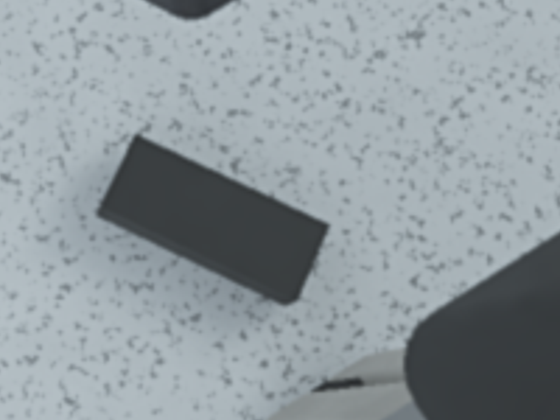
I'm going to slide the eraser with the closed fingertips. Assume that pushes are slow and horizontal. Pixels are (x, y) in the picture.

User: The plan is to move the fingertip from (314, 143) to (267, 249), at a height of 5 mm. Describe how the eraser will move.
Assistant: It slides, and turns clockwise by about 45° (seen from above).
